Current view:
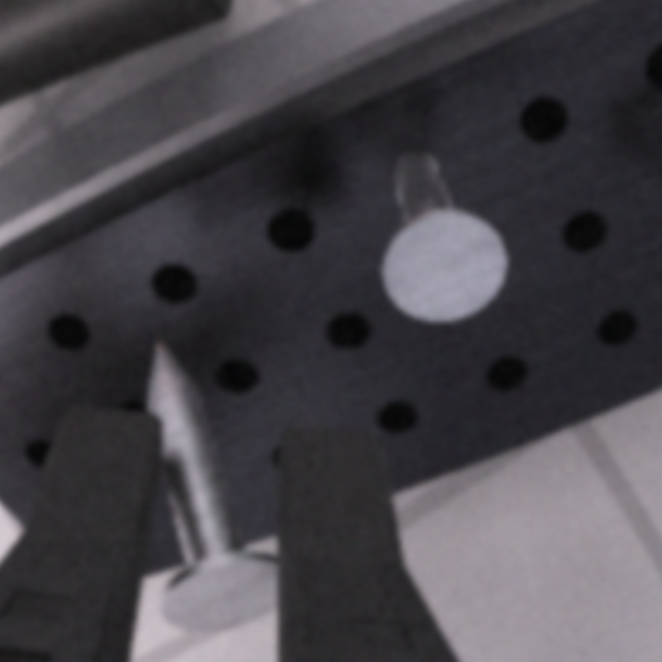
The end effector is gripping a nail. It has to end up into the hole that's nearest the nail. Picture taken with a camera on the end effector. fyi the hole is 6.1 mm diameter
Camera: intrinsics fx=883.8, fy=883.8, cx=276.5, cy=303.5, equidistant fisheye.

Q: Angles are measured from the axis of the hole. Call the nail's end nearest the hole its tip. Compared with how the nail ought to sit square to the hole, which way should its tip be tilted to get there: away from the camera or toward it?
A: Away from the camera
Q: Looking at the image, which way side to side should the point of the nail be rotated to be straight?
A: Right
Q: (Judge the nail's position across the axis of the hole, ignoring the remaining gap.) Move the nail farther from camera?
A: Yes
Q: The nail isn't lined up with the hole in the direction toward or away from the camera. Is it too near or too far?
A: Too near
